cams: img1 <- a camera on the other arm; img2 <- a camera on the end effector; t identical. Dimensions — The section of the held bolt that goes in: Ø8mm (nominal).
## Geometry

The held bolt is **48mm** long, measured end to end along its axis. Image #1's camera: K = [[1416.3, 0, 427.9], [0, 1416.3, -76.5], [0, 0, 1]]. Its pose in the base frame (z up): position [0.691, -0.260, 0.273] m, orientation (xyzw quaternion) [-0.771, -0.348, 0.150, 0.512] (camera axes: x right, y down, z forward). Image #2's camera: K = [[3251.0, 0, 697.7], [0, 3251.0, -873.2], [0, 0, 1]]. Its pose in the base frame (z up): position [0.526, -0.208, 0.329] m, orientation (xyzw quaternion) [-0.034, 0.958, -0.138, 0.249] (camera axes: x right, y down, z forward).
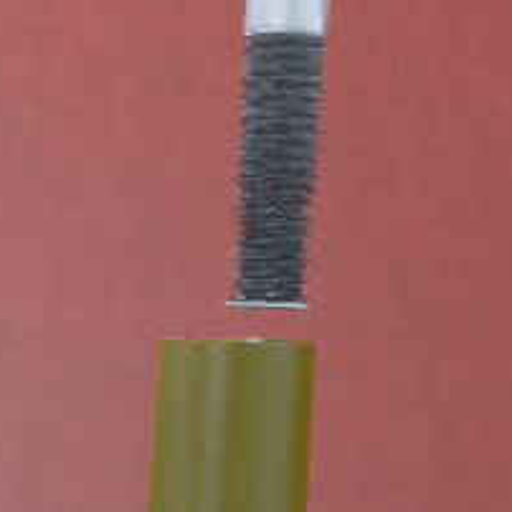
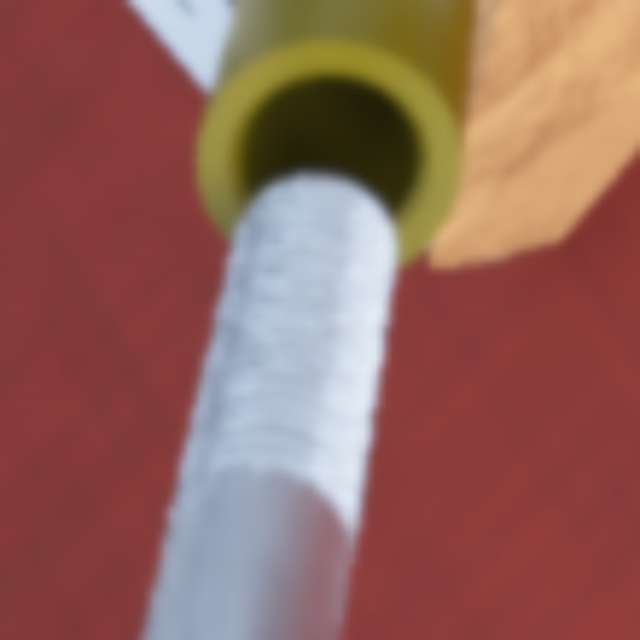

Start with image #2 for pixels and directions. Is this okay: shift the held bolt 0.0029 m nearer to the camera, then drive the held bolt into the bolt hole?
Yes. It's already straight, so go ahead.
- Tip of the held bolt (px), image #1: (268, 308)
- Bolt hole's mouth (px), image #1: (238, 339)
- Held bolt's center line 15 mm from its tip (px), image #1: (279, 136)
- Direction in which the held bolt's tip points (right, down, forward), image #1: [-0.04, 0.97, -0.25]
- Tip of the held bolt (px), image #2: (316, 244)
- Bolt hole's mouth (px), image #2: (329, 163)
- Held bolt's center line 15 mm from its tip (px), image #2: (282, 422)
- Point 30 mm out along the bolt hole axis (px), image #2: (265, 535)
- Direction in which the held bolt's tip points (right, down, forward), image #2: [-0.02, -0.19, 0.98]
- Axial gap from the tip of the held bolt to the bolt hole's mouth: 0.0027 m
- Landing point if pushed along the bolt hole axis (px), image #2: (321, 215)
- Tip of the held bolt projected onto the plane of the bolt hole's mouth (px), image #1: (266, 340)

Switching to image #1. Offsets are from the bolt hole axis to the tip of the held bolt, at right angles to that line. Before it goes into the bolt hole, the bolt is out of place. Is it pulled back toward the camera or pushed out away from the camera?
Pushed out
